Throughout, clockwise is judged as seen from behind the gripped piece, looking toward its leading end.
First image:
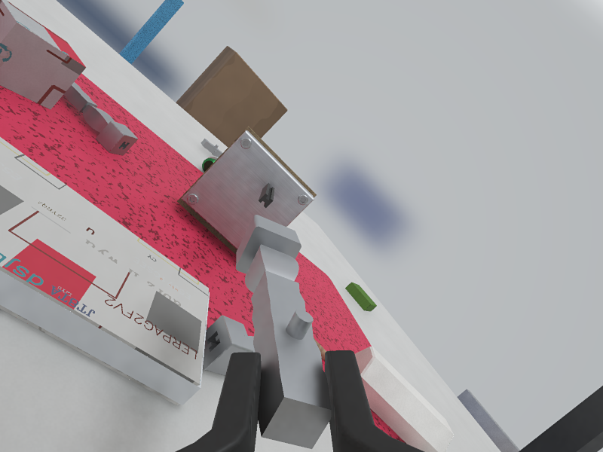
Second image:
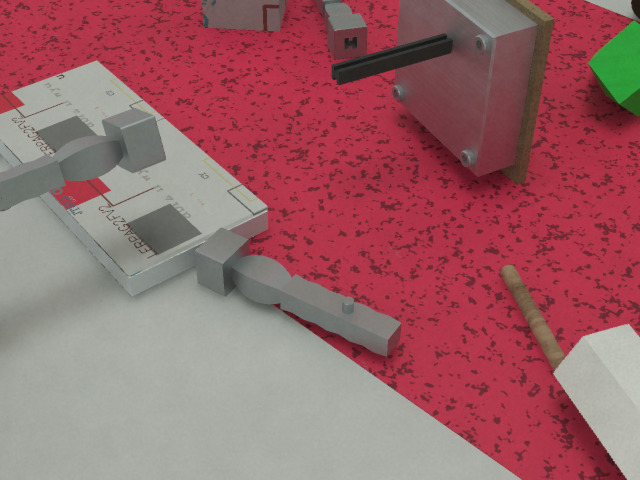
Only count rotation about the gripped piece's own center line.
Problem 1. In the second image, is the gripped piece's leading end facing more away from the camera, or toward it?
away
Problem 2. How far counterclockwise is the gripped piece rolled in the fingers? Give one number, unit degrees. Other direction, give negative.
-27
